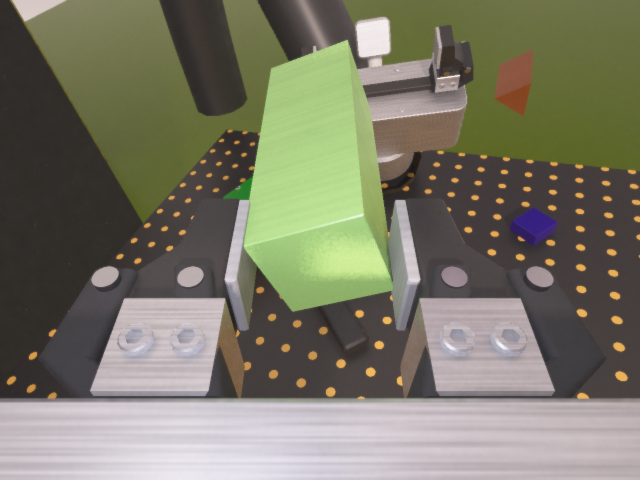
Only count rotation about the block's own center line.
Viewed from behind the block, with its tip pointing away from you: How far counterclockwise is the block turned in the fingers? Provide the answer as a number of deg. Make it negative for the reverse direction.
21
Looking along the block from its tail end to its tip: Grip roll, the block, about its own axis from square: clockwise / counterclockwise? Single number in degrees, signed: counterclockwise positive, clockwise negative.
21
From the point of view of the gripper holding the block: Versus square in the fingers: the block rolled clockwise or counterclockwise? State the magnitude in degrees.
counterclockwise, 21°
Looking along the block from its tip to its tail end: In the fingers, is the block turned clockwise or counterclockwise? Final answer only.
clockwise
